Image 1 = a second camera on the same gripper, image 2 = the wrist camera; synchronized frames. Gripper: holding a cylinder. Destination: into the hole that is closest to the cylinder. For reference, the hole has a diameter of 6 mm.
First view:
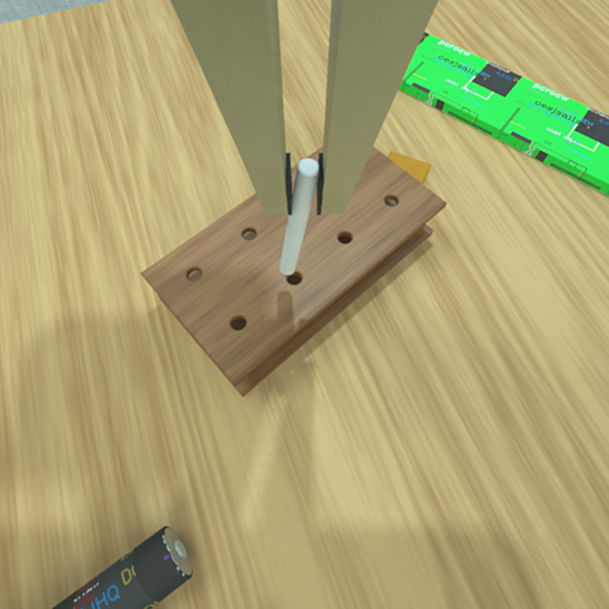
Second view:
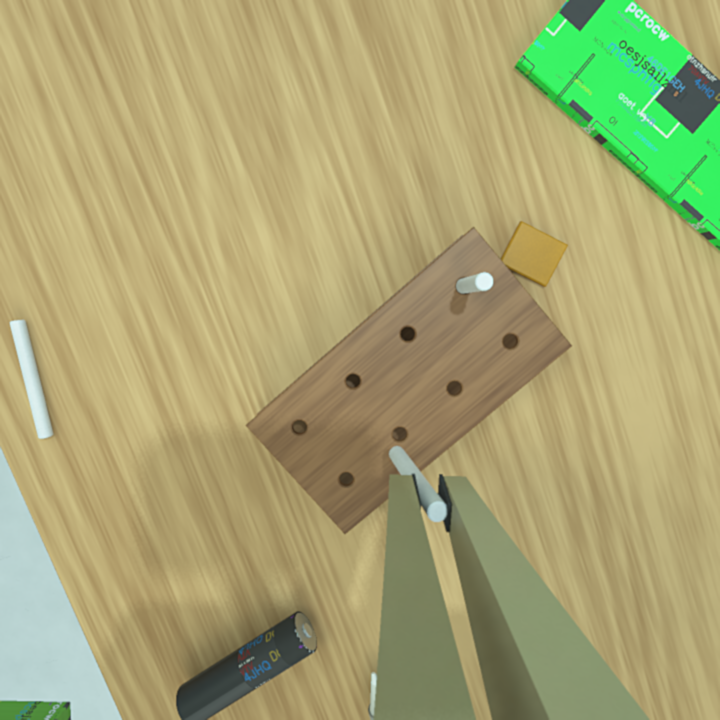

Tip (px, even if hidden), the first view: (287, 268)
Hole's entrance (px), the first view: (294, 277)
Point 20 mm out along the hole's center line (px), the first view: (292, 250)
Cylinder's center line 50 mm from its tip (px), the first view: (308, 172)
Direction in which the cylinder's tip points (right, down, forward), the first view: [-0.14, 0.41, 0.90]
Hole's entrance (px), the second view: (399, 434)
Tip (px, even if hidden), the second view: (396, 453)
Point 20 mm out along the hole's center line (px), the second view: (404, 449)
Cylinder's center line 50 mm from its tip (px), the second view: (435, 509)
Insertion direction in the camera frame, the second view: [0.01, -0.11, 0.99]
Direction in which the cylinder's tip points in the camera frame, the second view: [-0.14, -0.11, 0.98]
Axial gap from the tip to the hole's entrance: 13.6 mm
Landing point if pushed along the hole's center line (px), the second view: (394, 443)
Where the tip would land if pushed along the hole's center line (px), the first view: (288, 285)
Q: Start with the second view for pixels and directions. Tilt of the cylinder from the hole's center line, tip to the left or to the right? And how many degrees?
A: Left, 8°
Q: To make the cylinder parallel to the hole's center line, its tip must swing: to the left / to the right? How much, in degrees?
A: Right, 8°
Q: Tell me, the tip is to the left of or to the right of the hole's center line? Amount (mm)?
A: Left, 3.1 mm
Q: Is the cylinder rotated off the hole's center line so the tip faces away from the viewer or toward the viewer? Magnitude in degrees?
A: Toward, 2°
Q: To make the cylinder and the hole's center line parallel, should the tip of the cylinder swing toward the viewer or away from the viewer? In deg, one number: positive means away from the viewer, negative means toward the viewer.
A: 2
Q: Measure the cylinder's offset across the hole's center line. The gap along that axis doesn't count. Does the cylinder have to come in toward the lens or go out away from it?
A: in
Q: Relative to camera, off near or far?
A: Far
